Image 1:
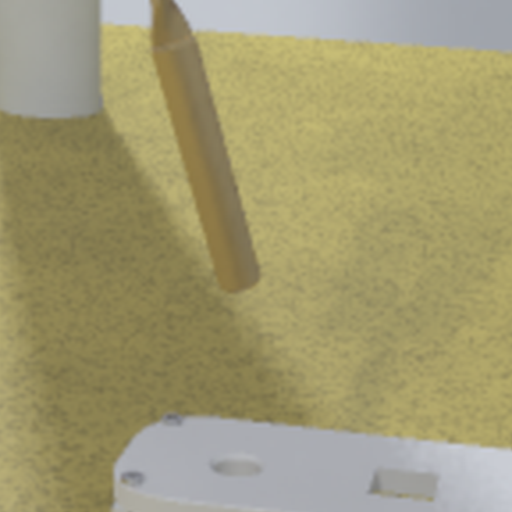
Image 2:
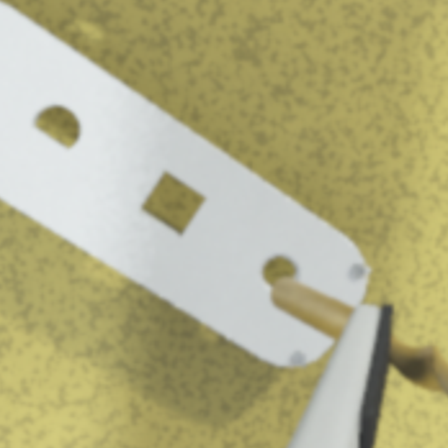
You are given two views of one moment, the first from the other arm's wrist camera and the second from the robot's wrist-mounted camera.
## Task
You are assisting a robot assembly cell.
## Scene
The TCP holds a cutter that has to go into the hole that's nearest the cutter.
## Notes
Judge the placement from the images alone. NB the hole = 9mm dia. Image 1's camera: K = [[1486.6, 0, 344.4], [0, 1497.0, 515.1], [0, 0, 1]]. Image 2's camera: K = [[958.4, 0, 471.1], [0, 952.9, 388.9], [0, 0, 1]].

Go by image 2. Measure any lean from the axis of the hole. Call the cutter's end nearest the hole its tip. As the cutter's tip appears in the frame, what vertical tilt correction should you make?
Tip tilted down
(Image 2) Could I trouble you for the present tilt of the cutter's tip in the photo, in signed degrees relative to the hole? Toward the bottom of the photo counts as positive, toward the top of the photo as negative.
-3°
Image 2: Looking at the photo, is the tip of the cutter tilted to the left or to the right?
To the left.
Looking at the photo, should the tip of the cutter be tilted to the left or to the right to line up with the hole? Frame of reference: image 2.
To the right.
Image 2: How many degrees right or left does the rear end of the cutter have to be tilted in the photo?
17° left.
